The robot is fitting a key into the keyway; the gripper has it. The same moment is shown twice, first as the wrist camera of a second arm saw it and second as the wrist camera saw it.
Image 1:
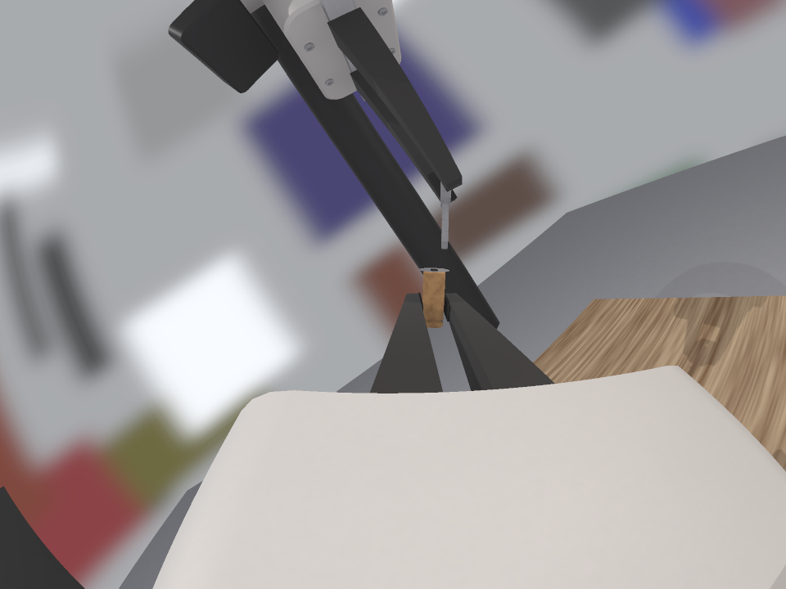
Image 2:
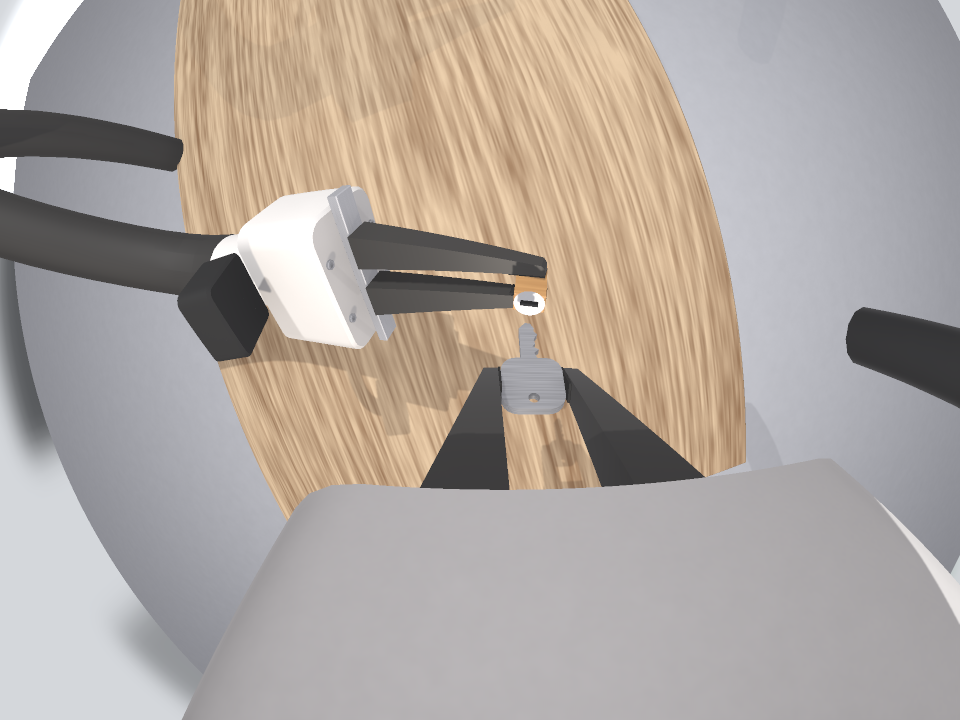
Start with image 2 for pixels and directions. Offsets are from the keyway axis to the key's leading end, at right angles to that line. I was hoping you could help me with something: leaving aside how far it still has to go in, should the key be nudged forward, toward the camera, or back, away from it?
forward
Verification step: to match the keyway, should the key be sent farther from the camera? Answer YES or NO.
NO
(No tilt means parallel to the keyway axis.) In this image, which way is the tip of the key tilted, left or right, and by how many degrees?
Left, 8 degrees
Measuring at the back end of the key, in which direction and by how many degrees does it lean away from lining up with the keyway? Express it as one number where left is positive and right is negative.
-8°
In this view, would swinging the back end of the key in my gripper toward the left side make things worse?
No
